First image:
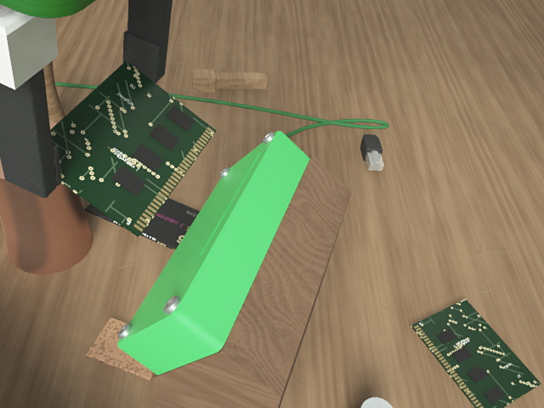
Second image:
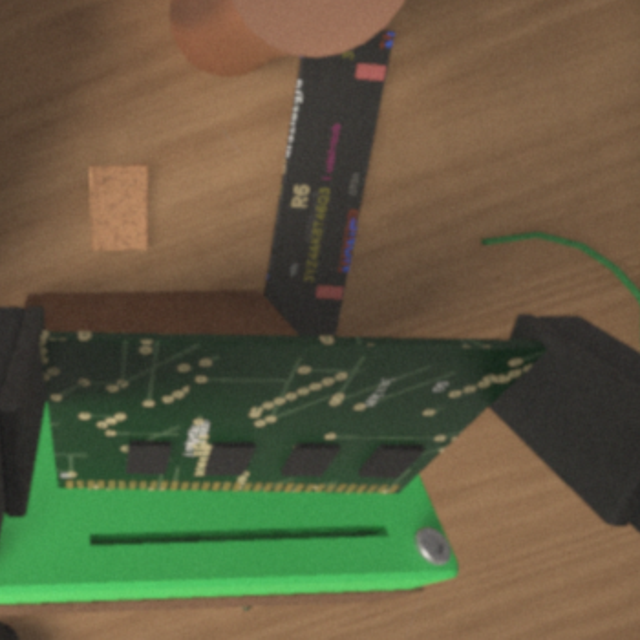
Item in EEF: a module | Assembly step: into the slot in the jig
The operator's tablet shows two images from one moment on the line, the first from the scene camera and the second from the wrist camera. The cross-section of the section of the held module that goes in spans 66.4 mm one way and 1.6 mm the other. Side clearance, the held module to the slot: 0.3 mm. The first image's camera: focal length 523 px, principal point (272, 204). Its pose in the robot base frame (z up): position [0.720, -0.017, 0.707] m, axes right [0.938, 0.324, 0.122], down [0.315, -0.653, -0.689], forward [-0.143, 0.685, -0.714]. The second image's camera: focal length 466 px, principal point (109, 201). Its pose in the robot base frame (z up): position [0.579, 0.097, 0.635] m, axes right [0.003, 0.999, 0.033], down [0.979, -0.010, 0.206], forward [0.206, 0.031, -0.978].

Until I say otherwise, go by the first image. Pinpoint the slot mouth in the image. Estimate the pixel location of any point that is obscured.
(232, 199)
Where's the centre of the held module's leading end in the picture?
(181, 178)
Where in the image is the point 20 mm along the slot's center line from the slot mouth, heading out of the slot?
(196, 167)
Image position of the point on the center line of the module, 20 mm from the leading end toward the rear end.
(140, 148)
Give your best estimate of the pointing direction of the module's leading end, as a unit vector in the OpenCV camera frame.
[0.78, 0.60, 0.19]
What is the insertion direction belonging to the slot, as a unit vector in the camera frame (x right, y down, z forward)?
[0.72, 0.64, 0.27]
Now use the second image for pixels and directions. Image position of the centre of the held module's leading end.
(227, 486)
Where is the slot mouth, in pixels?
(239, 535)
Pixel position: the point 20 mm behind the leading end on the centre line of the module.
(248, 439)
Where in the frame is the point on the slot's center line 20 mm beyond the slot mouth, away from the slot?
(261, 515)
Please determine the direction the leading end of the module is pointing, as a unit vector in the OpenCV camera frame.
[-0.02, 0.78, 0.62]
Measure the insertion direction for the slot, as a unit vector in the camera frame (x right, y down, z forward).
[-0.02, 0.70, 0.71]
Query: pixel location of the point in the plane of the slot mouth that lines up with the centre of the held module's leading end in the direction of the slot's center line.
(209, 512)
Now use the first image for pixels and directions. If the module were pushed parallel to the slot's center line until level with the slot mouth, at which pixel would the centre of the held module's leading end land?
(221, 213)
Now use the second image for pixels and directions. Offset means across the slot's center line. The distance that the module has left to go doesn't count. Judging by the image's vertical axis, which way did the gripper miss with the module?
Up
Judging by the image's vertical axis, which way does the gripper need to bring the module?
Down
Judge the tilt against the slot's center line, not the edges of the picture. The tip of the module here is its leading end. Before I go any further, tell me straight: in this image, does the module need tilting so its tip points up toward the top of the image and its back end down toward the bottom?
Yes
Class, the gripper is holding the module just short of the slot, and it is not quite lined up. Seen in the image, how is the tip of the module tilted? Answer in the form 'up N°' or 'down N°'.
down 6.6°
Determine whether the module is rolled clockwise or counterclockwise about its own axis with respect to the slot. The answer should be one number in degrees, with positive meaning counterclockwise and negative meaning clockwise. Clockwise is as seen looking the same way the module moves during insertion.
-2.2
